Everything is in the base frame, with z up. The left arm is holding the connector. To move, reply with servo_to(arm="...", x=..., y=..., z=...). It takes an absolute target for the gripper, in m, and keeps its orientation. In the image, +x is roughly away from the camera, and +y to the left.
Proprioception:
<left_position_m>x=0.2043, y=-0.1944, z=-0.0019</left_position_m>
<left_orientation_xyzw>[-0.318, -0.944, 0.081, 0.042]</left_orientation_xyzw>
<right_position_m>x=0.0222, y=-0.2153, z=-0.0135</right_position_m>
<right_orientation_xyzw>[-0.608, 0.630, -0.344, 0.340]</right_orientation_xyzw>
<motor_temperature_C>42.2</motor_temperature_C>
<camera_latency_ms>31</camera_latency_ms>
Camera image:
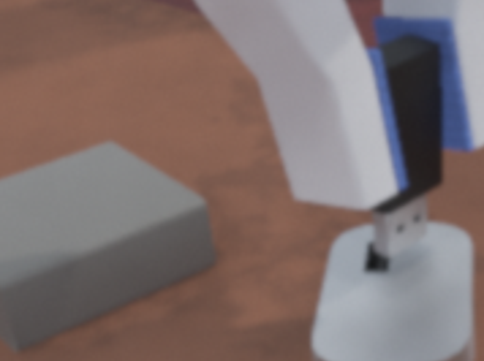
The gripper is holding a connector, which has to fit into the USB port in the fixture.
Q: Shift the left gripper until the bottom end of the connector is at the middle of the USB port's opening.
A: servo_to(arm="left", x=0.2043, y=-0.1893, z=-0.0049)
